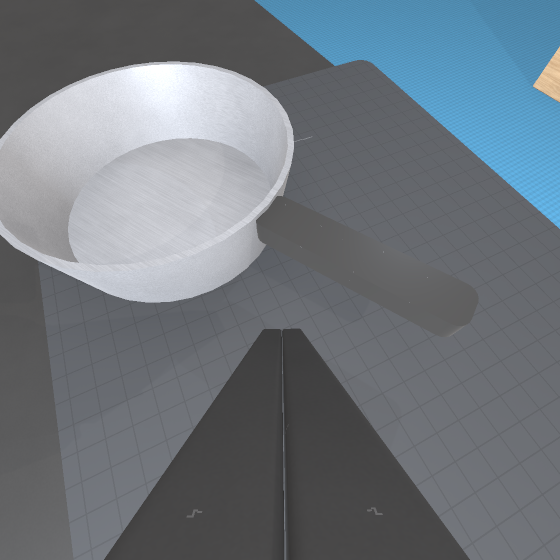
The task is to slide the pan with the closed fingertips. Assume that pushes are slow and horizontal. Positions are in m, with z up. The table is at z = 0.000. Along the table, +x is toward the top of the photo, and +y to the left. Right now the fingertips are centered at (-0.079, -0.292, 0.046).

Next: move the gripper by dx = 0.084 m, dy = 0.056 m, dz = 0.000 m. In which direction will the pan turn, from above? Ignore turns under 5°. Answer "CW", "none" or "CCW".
none
